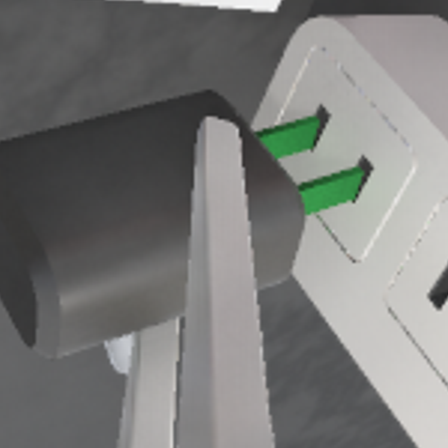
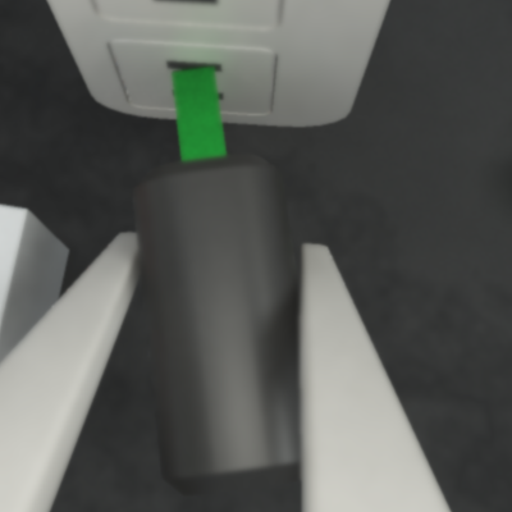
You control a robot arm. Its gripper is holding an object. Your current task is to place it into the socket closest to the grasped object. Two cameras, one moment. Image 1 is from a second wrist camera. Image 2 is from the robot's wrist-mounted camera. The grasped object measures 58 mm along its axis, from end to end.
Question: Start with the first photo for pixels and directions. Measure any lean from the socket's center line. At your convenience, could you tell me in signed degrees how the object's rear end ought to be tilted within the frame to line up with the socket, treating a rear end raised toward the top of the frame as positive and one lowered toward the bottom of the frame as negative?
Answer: +8°

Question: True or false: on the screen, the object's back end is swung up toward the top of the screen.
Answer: False

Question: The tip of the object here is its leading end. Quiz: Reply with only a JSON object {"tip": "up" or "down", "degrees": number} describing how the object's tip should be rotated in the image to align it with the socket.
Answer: {"tip": "down", "degrees": 8}

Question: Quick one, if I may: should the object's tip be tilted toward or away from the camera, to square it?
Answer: Away

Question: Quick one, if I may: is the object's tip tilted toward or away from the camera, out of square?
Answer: Toward

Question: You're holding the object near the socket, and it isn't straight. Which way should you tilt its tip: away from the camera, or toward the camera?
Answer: away
